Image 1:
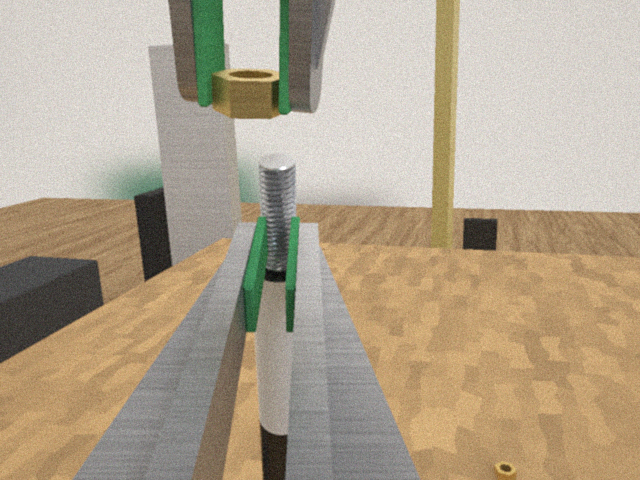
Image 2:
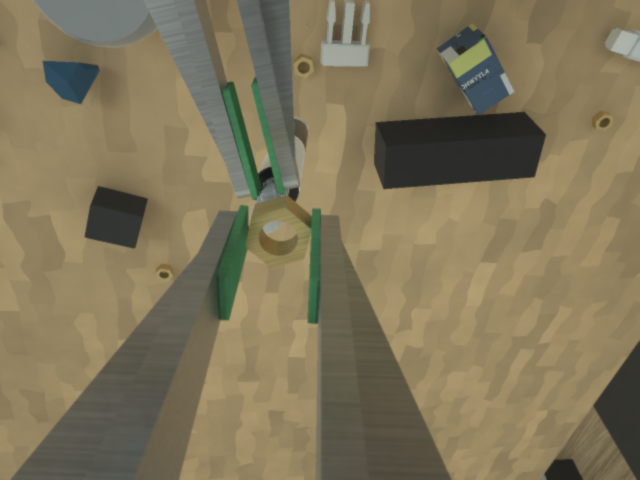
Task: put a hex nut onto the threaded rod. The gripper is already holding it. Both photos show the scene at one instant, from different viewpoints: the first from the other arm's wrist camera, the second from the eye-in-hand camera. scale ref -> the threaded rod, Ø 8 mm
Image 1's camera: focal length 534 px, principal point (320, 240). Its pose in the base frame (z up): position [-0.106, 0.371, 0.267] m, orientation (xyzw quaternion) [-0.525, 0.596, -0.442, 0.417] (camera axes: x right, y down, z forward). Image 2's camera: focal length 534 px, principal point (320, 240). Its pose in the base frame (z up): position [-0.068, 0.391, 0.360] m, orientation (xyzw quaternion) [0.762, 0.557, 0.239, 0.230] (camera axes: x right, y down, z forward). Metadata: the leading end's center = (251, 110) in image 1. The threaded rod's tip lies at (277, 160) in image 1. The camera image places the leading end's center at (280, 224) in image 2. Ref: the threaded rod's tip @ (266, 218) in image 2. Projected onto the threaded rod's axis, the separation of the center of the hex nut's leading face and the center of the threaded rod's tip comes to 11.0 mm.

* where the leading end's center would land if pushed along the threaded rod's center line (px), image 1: (253, 163)
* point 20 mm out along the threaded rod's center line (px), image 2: (256, 249)
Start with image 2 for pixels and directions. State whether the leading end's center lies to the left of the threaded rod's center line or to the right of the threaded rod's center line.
right
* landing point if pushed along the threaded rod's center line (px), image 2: (283, 209)
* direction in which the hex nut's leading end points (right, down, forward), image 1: [-0.04, 0.89, 0.45]
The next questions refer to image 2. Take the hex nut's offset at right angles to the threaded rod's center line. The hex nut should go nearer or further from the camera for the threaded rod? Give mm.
Further, 3.4 mm.
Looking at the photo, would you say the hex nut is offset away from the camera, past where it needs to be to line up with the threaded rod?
No
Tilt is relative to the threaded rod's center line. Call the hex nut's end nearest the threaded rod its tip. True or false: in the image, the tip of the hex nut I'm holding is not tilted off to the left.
False
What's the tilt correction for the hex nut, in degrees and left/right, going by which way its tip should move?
2.0° right
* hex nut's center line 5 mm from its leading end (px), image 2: (278, 234)
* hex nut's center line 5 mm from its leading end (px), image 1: (251, 84)
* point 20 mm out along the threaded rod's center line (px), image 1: (275, 61)
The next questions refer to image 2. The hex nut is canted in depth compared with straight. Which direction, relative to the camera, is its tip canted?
Toward the camera
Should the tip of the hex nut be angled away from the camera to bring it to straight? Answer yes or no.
yes
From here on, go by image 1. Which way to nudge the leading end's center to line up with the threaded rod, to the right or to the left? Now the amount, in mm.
4.8 mm right
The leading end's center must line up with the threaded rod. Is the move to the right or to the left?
right
